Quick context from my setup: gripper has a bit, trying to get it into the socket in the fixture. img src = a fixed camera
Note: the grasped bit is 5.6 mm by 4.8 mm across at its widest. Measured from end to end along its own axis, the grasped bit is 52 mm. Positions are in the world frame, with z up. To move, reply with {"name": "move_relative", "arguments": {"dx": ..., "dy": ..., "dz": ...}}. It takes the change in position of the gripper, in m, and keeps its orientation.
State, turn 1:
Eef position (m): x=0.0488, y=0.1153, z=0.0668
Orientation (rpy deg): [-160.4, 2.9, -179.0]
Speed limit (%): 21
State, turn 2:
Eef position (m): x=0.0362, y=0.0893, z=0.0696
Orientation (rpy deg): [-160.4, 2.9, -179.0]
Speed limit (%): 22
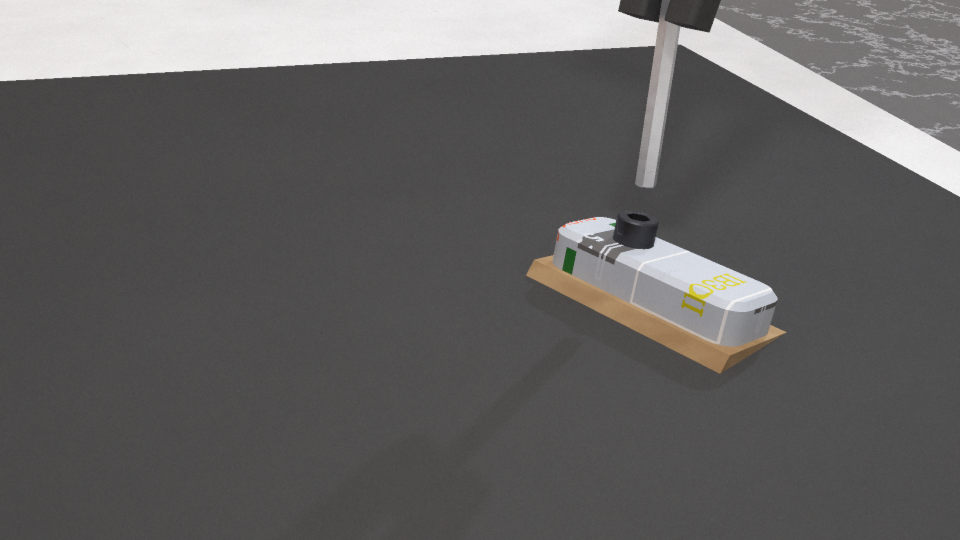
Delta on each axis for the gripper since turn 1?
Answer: x=-0.0126, y=-0.0260, z=0.0028

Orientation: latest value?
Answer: [-160.4, 2.9, -179.0]

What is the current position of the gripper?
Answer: x=0.0362, y=0.0893, z=0.0696
